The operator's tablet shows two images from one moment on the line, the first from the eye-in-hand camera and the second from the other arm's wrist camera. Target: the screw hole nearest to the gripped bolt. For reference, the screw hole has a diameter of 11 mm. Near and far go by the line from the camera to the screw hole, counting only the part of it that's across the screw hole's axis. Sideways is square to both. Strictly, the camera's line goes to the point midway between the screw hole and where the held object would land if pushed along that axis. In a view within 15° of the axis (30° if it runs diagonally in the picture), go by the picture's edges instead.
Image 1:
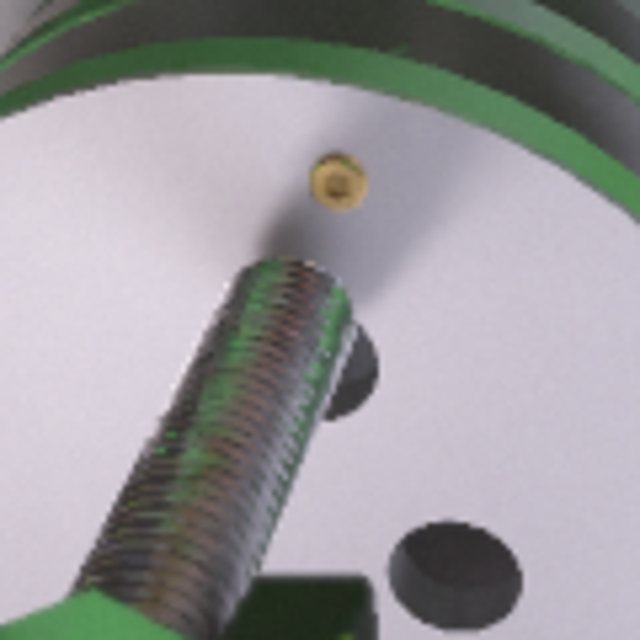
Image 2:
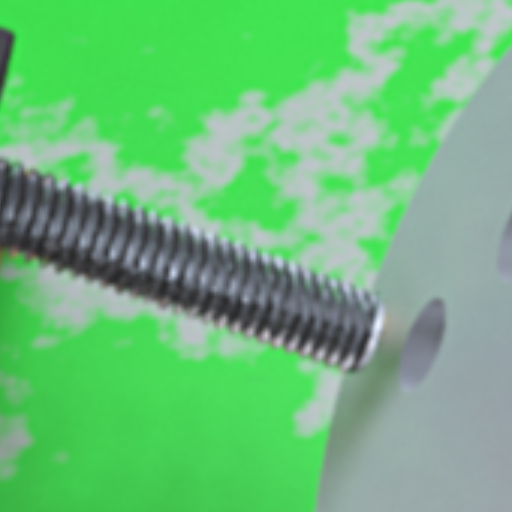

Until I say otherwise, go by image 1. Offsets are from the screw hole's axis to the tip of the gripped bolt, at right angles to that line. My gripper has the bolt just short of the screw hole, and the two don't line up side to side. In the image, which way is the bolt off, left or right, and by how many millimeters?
Left, 2.5 mm

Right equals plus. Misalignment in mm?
-2.5 mm

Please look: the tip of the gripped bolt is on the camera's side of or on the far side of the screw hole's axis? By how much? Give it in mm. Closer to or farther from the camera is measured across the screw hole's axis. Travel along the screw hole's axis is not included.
camera's side, 5.8 mm

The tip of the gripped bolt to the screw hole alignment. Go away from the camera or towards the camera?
away
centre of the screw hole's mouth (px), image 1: (306, 360)
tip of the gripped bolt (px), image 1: (290, 313)
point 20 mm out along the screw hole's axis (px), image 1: (246, 500)
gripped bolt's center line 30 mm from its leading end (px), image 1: (187, 537)
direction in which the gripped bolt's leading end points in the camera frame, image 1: [0.00, -0.55, 0.83]
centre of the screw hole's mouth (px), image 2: (422, 344)
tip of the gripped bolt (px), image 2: (366, 335)
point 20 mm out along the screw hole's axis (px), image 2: (254, 283)
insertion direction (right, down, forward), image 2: [0.82, 0.31, 0.49]
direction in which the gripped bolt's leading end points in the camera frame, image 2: [0.82, 0.31, 0.49]
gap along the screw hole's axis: 4.3 mm
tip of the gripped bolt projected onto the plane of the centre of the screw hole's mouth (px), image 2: (400, 347)
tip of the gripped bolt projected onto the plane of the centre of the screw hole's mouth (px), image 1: (302, 286)
